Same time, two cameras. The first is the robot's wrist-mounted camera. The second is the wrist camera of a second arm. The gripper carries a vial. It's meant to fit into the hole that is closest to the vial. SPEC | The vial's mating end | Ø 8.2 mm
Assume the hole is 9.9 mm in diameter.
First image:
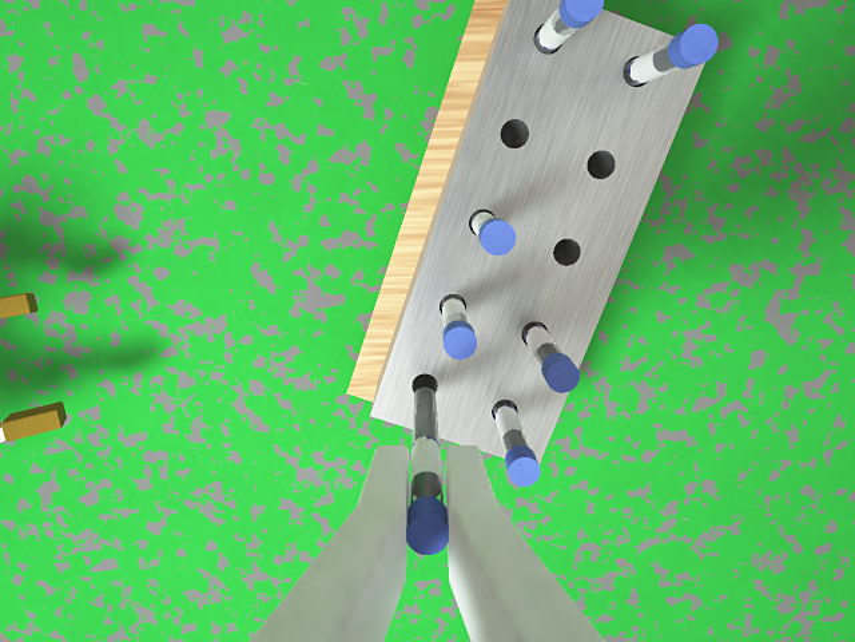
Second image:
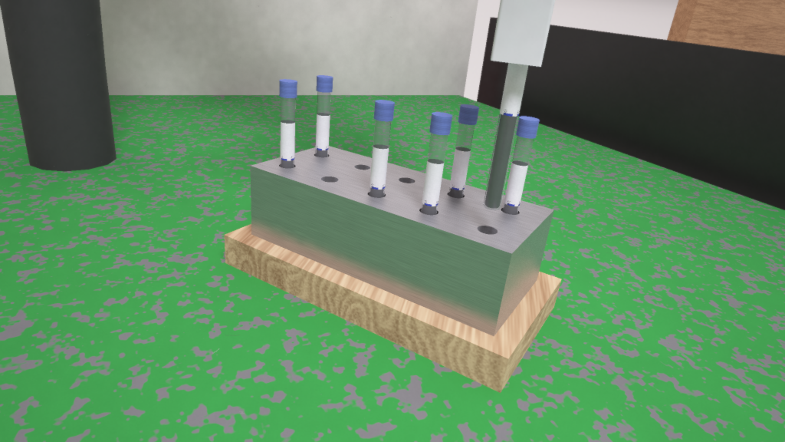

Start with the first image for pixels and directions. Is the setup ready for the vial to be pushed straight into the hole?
Yes. It's lined up and straight, so guide it straight in.
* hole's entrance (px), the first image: (424, 386)
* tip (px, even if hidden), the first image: (424, 397)
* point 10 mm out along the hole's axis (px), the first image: (424, 395)
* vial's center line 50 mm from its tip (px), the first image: (426, 458)
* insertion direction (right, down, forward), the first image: [0.00, -0.23, 0.97]
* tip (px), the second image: (491, 207)
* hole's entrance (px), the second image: (487, 229)
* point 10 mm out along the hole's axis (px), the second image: (491, 210)
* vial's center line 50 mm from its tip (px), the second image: (511, 100)
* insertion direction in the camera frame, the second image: [-0.10, 0.91, 0.41]
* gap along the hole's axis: 12 mm
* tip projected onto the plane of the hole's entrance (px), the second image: (487, 229)
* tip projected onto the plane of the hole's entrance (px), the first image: (424, 386)
